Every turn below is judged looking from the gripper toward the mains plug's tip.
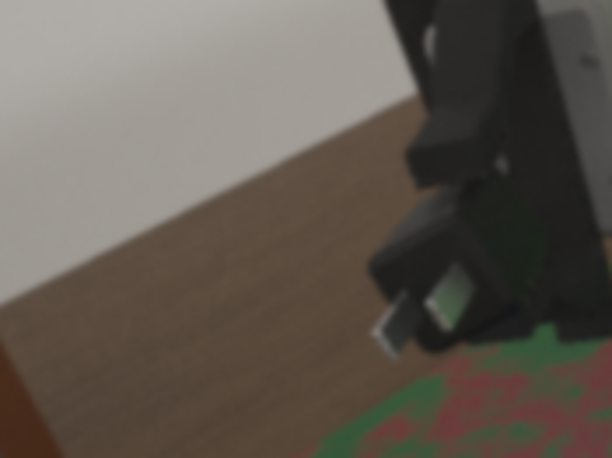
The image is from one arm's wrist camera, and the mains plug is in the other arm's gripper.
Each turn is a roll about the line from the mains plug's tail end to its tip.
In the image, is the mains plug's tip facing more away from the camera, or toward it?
toward
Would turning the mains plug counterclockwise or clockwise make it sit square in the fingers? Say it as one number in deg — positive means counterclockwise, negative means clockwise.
19
